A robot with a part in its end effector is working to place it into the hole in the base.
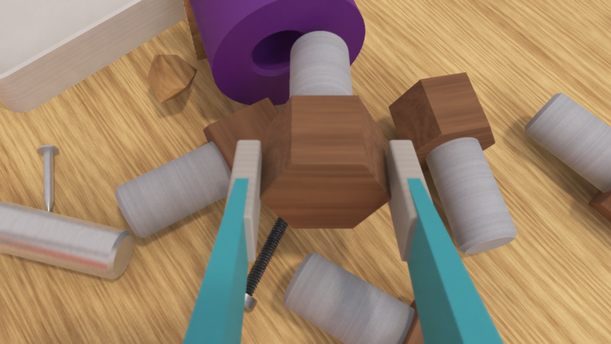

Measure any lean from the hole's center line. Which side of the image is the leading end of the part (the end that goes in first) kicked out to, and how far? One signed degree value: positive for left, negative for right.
-14°

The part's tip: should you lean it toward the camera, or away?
toward

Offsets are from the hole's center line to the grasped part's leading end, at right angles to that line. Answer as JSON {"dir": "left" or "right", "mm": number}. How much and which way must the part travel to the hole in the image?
{"dir": "left", "mm": 15}
